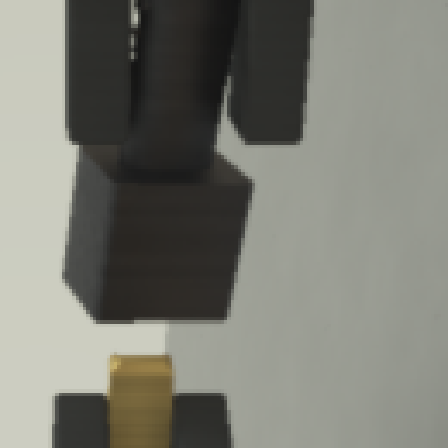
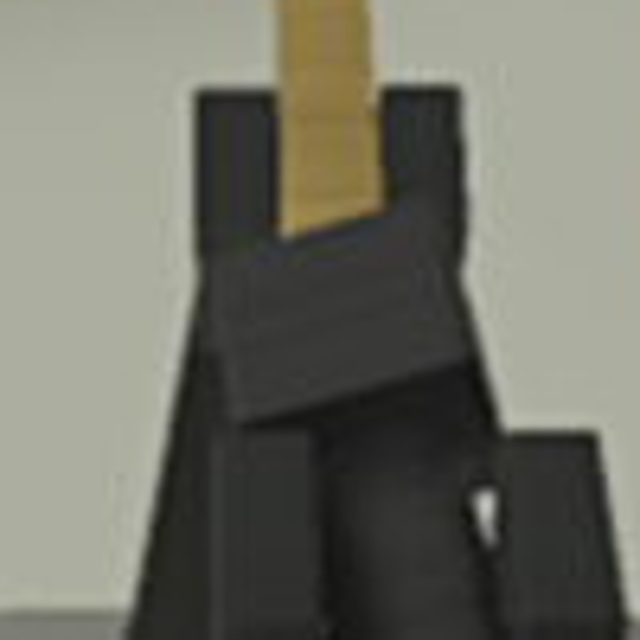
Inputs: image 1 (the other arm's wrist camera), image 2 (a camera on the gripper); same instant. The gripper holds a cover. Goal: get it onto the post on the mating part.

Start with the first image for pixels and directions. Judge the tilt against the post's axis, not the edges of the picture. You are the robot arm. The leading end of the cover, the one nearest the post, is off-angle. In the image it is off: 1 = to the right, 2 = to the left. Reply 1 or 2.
2
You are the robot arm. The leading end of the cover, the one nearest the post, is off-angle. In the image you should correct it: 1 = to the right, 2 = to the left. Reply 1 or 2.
1
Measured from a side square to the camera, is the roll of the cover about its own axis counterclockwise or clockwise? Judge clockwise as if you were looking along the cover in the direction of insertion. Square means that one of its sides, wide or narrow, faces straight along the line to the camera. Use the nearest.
Counterclockwise
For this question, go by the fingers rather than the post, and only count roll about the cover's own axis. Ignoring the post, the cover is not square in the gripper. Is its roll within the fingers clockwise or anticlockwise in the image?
Anticlockwise
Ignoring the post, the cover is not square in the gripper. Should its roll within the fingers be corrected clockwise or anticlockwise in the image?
Clockwise
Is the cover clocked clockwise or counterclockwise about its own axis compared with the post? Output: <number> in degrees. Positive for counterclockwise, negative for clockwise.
16
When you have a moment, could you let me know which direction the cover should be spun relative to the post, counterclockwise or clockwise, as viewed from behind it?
Clockwise
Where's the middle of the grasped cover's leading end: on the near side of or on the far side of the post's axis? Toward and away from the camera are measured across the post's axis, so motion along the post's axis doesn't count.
Far side
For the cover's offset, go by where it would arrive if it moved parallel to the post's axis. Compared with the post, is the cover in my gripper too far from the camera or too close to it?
It's too far from the camera.
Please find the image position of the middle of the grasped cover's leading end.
(143, 299)
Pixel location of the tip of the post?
(141, 358)
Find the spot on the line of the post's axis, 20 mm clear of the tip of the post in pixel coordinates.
(148, 185)
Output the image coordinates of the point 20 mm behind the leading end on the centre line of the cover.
(171, 125)
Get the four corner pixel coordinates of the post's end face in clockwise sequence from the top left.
(110, 351), (170, 351), (172, 364), (112, 364)
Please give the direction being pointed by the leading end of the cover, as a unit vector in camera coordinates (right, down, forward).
[-0.11, 0.85, 0.51]
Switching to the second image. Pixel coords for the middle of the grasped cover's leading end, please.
(342, 288)
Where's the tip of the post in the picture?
(334, 276)
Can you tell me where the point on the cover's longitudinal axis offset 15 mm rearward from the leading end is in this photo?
(376, 446)
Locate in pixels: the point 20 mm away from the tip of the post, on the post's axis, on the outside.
(344, 481)
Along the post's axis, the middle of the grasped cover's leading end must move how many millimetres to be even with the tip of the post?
5.5 mm
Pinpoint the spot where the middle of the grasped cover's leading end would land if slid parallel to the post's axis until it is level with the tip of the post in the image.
(339, 235)
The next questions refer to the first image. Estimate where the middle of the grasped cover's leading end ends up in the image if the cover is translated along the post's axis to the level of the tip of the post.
(141, 344)
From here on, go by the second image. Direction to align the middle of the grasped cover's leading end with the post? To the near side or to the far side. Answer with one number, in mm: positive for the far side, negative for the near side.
3.8
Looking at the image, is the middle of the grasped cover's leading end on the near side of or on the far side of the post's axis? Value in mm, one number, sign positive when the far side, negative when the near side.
-3.8
